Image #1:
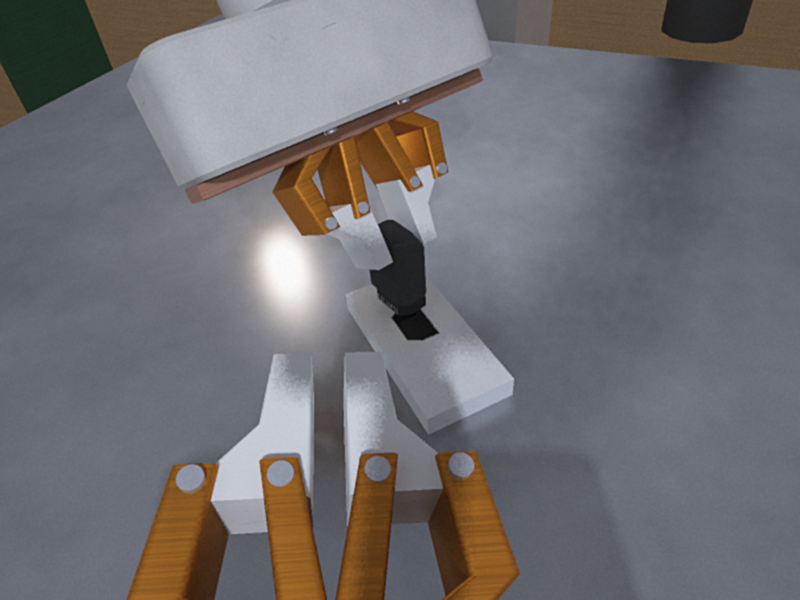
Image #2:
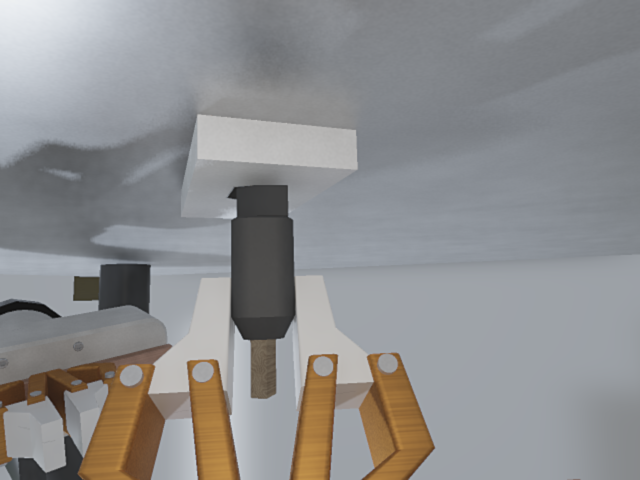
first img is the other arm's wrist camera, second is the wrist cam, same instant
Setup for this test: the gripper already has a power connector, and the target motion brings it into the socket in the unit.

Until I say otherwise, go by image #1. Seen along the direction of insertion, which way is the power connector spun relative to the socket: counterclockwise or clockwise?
It's spun counterclockwise.
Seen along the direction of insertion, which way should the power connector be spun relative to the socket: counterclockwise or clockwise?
It should be spun clockwise.
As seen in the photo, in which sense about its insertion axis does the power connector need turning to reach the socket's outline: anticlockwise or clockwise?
clockwise
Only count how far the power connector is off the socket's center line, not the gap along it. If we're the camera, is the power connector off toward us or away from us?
away from us
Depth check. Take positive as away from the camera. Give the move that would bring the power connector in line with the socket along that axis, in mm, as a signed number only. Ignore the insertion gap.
-12.6
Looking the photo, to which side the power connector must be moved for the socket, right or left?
Right
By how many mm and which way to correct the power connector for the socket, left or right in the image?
5.6 mm right
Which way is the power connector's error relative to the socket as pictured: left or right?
Left
